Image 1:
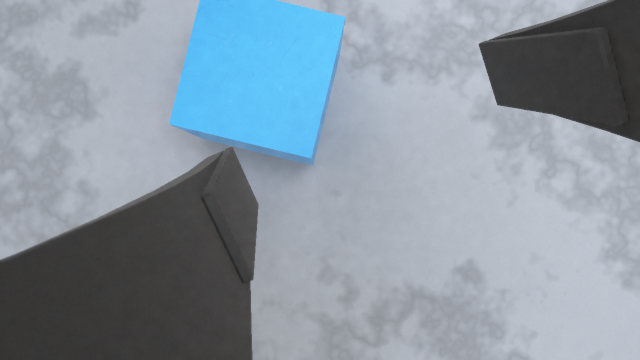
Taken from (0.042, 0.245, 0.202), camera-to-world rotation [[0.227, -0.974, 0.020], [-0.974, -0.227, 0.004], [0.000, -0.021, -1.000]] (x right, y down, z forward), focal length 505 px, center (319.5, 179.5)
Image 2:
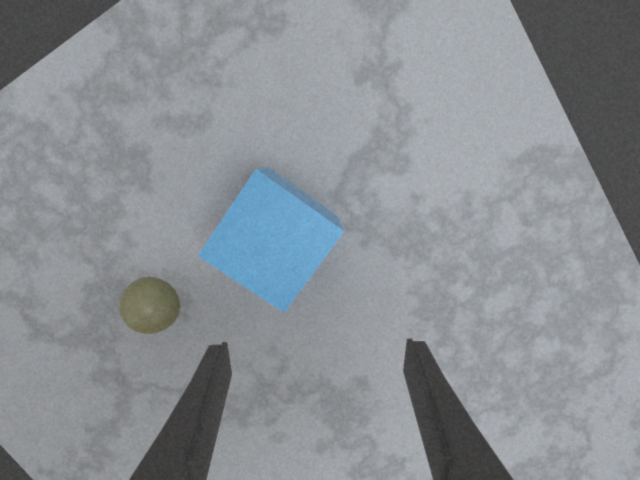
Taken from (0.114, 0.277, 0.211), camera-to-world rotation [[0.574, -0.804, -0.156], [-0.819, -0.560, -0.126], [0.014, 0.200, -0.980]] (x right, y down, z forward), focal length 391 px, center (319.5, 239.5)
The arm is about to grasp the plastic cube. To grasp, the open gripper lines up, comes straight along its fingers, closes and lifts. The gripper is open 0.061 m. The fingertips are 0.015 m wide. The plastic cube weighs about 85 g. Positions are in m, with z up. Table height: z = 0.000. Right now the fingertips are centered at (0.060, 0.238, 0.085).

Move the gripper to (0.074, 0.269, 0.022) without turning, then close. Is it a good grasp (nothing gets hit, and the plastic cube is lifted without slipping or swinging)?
No

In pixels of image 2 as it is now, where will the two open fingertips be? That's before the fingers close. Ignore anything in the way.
(220, 239) and (344, 237)

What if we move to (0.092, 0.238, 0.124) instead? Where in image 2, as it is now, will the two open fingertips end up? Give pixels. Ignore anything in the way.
(268, 336) and (522, 332)

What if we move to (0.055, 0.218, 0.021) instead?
(283, 323) and (401, 321)
